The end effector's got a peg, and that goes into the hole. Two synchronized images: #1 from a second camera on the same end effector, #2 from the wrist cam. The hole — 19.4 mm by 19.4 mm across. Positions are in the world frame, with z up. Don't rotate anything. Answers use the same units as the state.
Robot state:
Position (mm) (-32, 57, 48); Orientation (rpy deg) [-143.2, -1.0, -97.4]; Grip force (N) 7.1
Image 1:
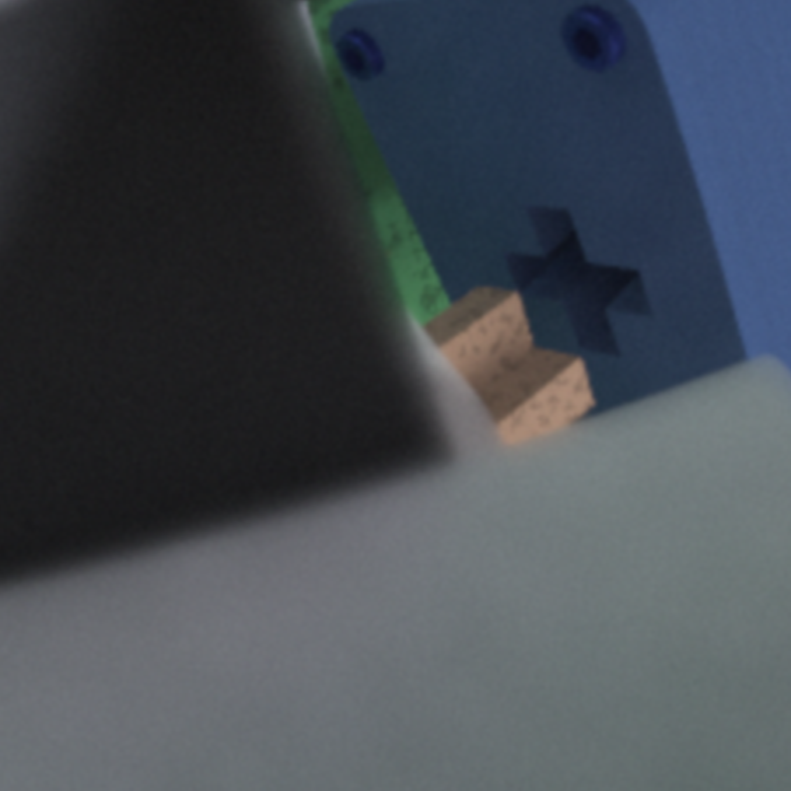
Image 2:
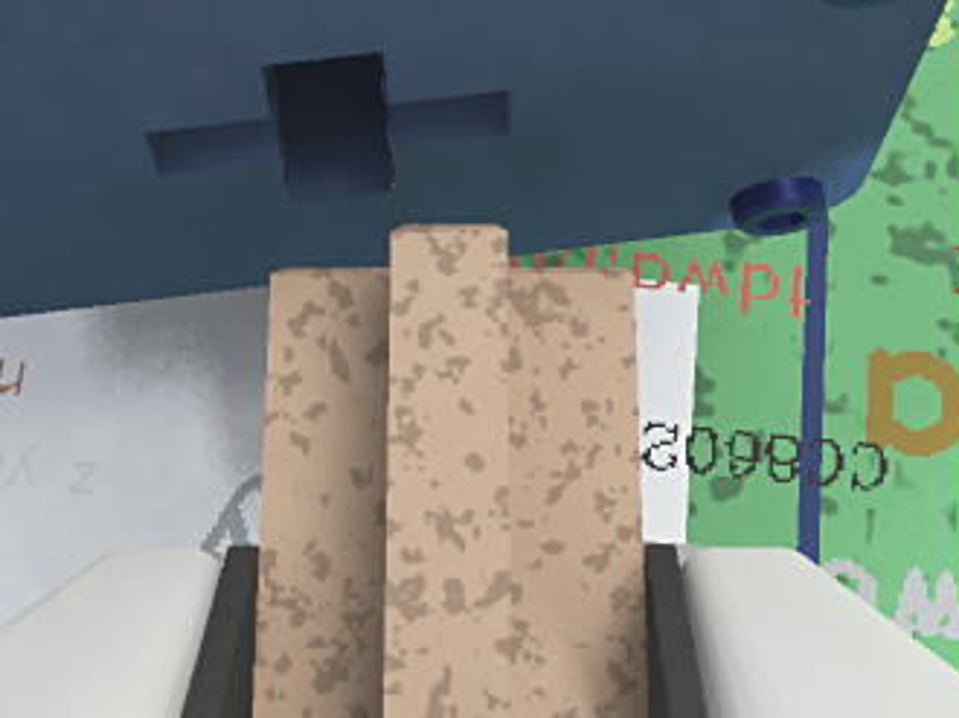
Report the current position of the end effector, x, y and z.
(-32, 57, 48)
